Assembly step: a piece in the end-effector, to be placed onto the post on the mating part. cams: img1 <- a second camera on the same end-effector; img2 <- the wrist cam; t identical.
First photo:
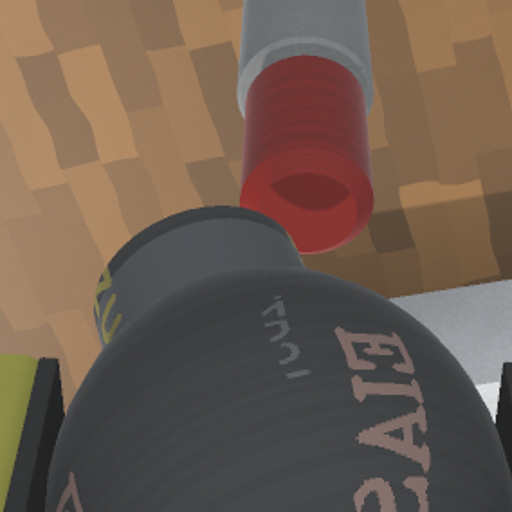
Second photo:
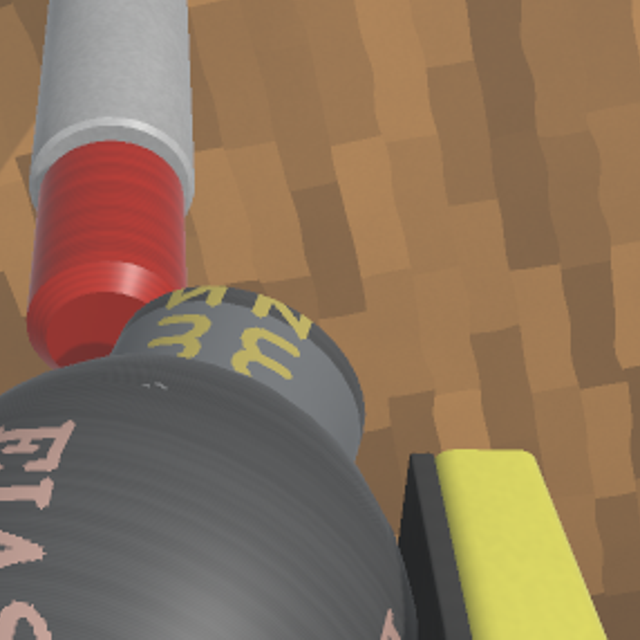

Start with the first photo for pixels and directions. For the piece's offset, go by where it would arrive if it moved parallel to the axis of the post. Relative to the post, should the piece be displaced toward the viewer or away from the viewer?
Toward the viewer

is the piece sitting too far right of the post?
no

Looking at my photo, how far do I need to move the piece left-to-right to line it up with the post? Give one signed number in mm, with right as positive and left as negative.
+12 mm

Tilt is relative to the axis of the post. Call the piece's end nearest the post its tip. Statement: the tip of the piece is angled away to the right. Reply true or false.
false

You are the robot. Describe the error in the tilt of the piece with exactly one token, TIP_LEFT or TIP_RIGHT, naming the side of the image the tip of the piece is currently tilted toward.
TIP_LEFT

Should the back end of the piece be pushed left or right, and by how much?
Left, 18°
